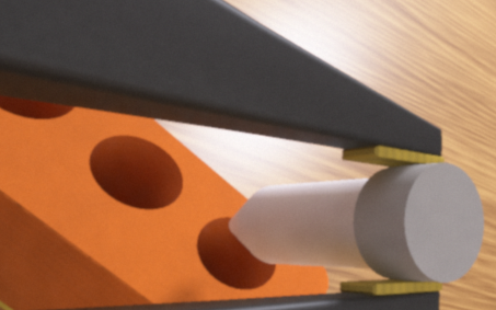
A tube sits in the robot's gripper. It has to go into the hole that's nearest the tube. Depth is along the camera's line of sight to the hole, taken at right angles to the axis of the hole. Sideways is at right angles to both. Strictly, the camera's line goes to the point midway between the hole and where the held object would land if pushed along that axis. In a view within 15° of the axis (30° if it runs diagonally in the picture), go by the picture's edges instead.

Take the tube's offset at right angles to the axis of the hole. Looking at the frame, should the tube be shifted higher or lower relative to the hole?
Lower
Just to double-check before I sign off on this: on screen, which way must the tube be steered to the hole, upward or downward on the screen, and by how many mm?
Downward, 4 mm
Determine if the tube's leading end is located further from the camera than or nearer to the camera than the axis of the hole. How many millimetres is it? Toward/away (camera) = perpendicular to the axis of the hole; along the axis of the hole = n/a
Nearer, 1 mm
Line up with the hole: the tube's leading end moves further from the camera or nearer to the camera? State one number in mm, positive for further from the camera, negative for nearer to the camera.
1
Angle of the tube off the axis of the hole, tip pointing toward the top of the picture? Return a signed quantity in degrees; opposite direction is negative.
22
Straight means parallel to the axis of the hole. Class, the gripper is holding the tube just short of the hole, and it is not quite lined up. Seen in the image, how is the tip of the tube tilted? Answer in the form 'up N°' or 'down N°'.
up 22°
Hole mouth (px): (238, 252)
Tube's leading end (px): (237, 225)
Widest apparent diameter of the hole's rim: 85 px
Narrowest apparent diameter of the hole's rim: 66 px
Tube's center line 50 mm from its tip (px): (401, 223)
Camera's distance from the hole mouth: 15.5 cm
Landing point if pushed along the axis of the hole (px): (220, 242)
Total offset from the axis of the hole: 4 mm
